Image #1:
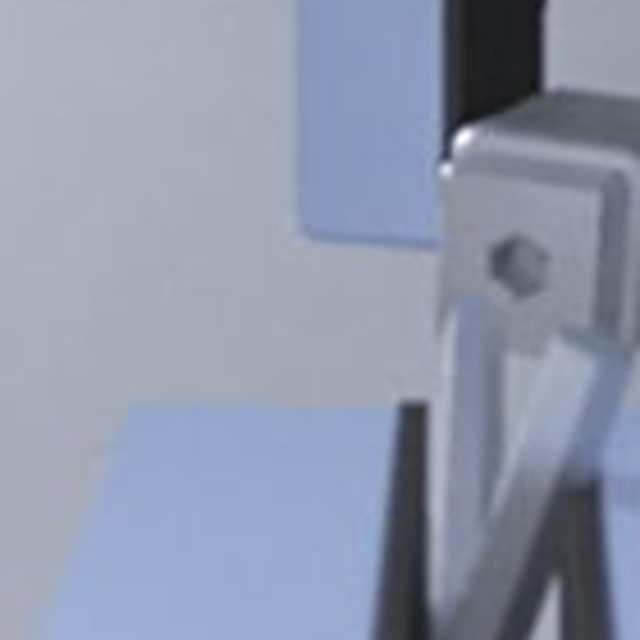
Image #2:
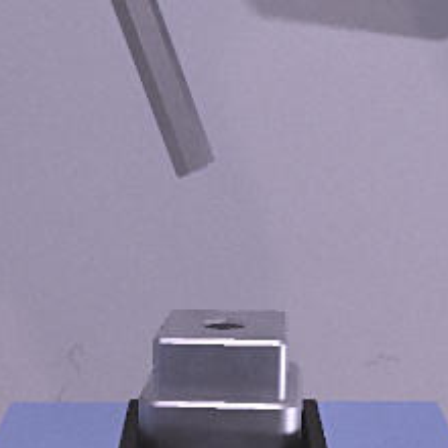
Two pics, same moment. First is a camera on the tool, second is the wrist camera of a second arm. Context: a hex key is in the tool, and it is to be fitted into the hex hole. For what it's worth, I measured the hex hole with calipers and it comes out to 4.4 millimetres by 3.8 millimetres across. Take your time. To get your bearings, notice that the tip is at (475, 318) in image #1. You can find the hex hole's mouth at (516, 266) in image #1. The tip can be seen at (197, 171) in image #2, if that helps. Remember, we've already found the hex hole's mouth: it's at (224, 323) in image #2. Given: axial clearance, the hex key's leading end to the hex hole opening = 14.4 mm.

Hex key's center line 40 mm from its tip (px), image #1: (466, 590)
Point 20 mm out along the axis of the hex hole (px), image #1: (405, 340)
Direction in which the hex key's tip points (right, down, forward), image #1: [0.01, -0.42, 0.91]
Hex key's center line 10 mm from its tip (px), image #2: (157, 63)
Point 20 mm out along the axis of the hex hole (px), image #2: (225, 107)
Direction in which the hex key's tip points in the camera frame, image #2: [0.36, 0.89, 0.27]
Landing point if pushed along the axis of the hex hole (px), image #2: (197, 324)
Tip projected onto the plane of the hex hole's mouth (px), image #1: (551, 266)
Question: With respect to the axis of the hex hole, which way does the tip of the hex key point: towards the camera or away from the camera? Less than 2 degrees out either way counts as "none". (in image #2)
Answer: Towards
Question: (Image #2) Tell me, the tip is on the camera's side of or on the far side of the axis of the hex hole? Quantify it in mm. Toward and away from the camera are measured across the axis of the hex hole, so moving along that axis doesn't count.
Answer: Camera's side, 0.2 mm
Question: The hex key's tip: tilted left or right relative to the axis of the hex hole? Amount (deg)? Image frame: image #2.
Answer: Right, 21 degrees
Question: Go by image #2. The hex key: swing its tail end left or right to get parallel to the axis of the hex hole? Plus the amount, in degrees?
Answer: Right, 21 degrees
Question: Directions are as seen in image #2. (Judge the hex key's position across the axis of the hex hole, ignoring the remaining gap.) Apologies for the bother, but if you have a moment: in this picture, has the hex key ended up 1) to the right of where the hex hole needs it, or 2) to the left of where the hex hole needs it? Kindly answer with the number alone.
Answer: 2
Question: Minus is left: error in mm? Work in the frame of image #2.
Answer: -2.6 mm
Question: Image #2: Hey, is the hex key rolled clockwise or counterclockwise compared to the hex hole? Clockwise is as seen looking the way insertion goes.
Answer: Clockwise
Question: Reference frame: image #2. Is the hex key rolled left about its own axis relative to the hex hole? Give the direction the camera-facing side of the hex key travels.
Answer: Yes
